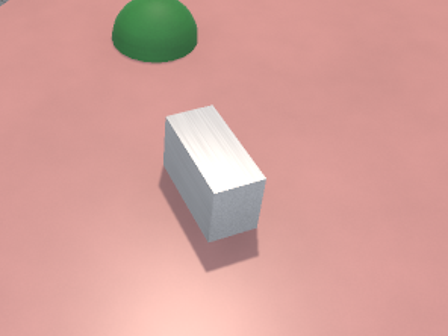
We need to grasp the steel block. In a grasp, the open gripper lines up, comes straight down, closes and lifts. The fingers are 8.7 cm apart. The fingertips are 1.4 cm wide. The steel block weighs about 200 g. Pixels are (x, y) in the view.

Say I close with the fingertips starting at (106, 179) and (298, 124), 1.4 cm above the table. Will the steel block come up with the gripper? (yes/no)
yes
